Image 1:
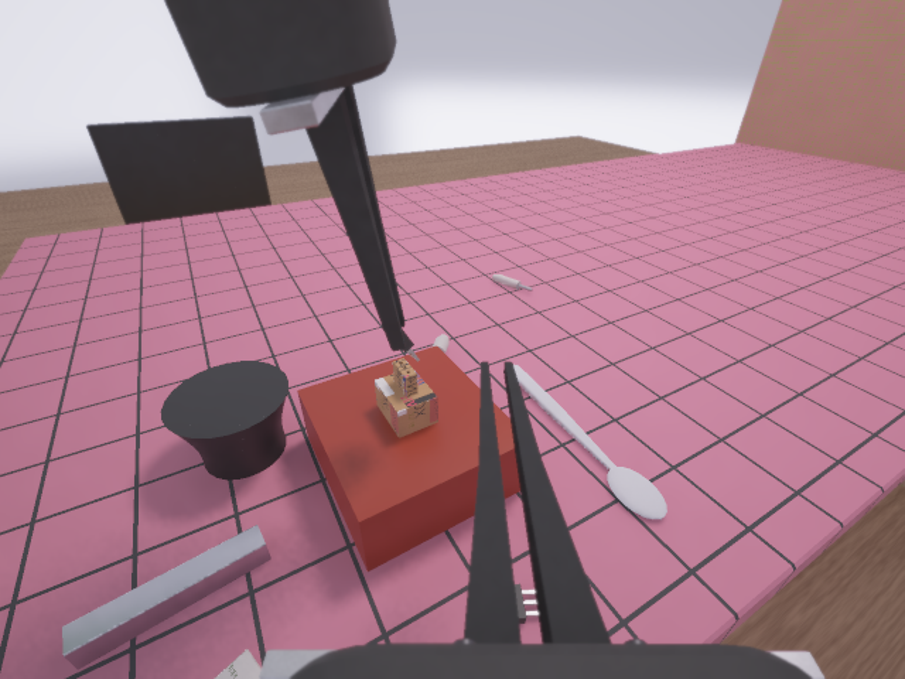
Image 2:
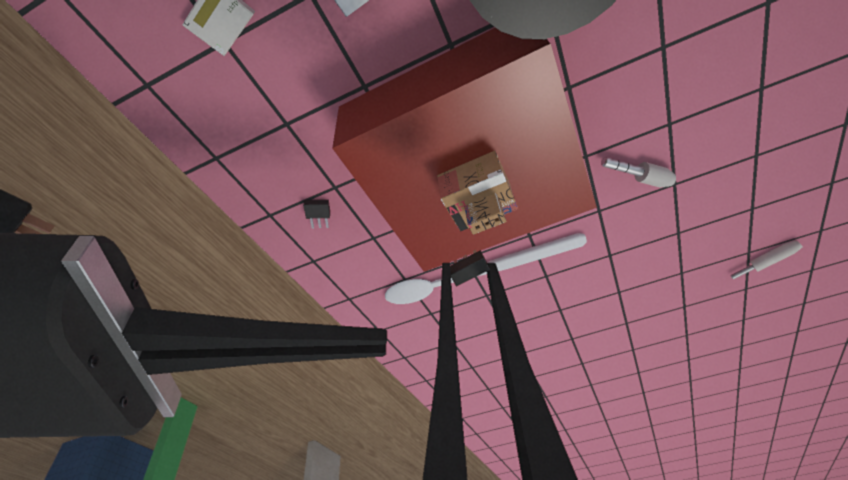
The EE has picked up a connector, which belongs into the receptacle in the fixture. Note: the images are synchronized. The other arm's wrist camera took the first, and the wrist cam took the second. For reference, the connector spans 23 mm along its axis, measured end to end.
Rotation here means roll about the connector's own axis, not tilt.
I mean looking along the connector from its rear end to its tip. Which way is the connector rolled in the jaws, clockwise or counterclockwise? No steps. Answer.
Counterclockwise
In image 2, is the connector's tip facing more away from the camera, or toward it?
Away
